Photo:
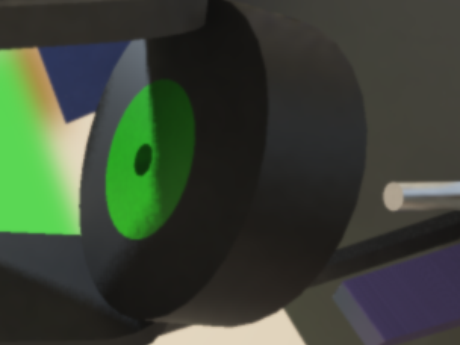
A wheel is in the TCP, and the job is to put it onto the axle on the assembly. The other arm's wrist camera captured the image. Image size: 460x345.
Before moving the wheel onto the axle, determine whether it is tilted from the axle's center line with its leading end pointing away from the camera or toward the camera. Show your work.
If it were straight, the wheel would be seen about 73° from end-on
It's seen about 52° from end-on
Its rear end leans 73 - 52 = 21° toward the camera, so its leading end points away from the camera
Answer: away
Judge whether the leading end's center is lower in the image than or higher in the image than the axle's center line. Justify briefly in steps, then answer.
Leading end at [221, 174], axle at [393, 196]
Gap along the axis ≈ 19.9 mm
Pushed straight on, it lands at [403, 172]
Its miss has a component of 24.4 px up in the image
Scale that way ≈ 8.56 px/mm
Offset = 24.4 / 8.56 = 2.9 mm
Answer: higher
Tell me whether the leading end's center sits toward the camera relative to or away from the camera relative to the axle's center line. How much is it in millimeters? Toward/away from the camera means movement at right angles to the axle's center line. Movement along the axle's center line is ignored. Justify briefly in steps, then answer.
Leading end at [221, 174], axle at [393, 196]
Gap along the axis ≈ 19.9 mm
Pushed straight on, it lands at [403, 172]
Its miss has a component of 10.4 px toward the camera
Scale that way ≈ 6.11 px/mm
Offset = 10.4 / 6.11 = 1.7 mm
Answer: toward, 1.7 mm
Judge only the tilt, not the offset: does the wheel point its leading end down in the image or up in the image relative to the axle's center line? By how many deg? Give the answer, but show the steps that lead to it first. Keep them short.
Leading end at [221, 174]
10 mm back along its center line: [148, 160]
If it were straight, that would be at [136, 175]
The difference has a component of 13.4 px up in the image
At about 8.32 px/mm, that's 13.4 / 8.32 = 1.6 mm
Its rear end leans asin(1.6 / 10) = 9° that way, so its leading end points down in the image
Answer: down, 9 deg
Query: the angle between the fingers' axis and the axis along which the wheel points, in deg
24 deg
